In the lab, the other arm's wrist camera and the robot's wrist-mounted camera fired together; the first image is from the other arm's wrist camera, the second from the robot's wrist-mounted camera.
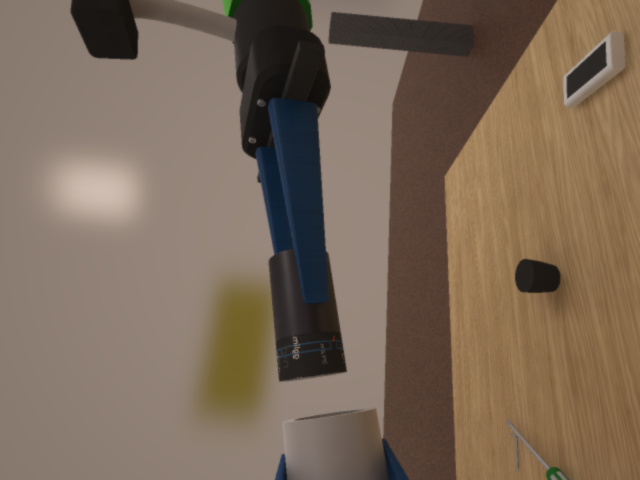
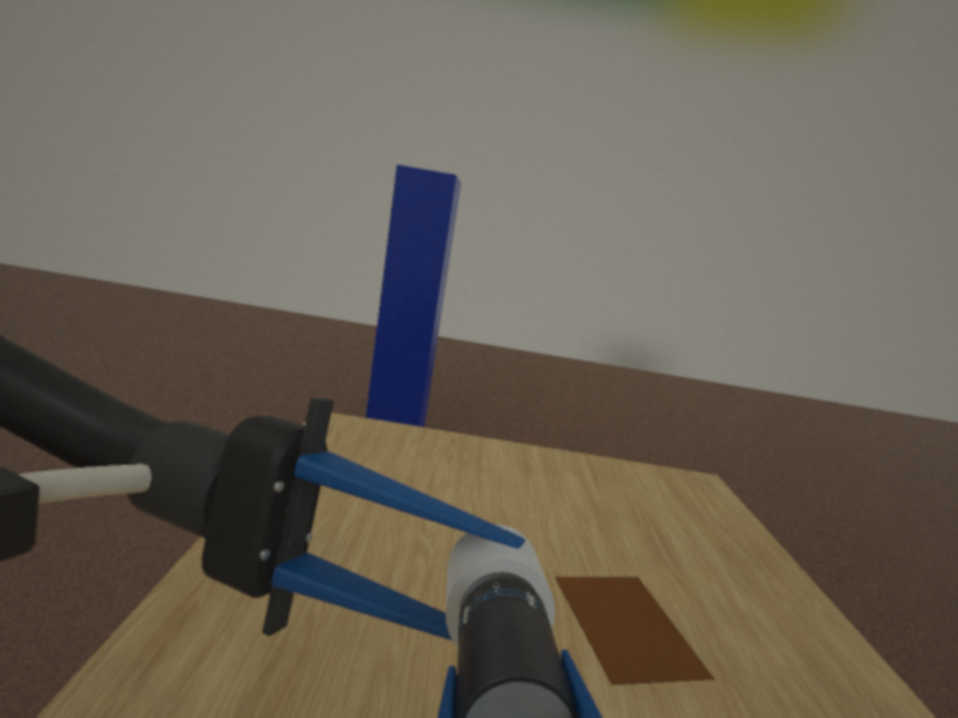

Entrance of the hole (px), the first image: (329, 414)
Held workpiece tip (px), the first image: (313, 377)
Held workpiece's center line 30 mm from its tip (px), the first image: (305, 315)
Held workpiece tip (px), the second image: (503, 621)
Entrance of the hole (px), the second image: (500, 613)
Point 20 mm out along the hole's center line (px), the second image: (505, 639)
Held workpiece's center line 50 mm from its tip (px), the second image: (514, 710)
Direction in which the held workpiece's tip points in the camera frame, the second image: [-0.02, -0.02, 1.00]
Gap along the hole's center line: 17.2 mm
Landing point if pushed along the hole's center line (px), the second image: (499, 599)
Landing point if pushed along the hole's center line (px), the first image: (318, 416)
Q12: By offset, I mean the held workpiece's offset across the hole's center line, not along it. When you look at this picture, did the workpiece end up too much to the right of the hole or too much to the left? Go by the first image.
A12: left
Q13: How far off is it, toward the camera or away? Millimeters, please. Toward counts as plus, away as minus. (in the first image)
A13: +1.6 mm
